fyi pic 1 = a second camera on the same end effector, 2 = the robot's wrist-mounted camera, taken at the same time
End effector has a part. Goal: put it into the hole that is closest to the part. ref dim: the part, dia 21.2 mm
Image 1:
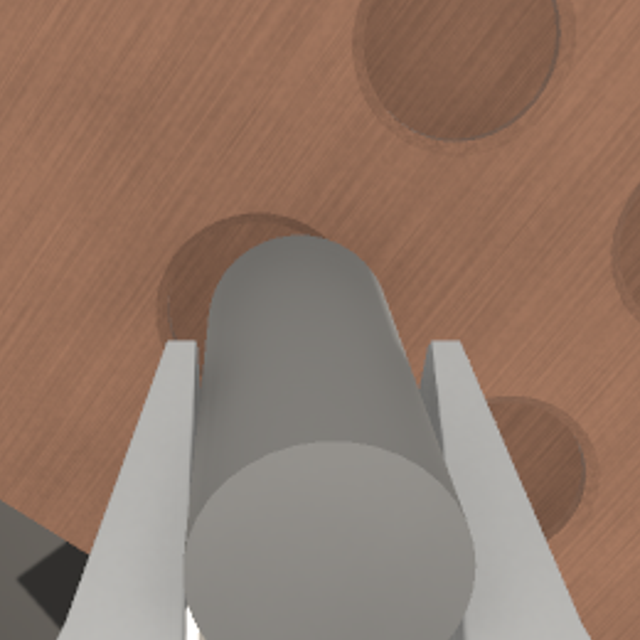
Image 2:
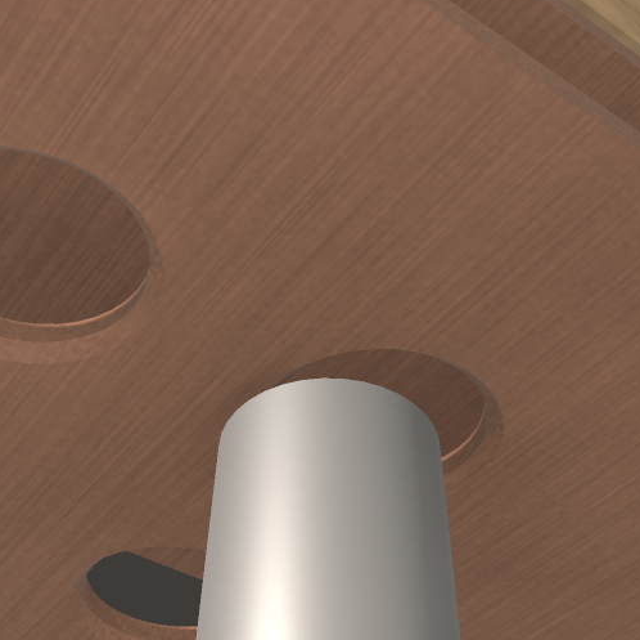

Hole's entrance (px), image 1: (258, 315)
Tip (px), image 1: (298, 323)
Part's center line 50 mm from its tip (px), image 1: (322, 519)
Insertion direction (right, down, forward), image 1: [0.00, -0.38, 0.93]
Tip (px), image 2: (329, 454)
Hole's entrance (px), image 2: (377, 435)
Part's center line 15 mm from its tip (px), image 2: (328, 603)
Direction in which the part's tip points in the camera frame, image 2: [0.01, -0.57, 0.82]
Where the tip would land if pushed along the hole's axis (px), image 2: (329, 433)
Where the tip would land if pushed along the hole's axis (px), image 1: (297, 317)

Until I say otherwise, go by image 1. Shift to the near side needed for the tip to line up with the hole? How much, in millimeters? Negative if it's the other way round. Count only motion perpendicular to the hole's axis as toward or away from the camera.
+0.6

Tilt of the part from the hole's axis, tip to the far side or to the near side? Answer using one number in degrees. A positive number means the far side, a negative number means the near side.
-1

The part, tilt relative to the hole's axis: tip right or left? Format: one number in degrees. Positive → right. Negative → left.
0
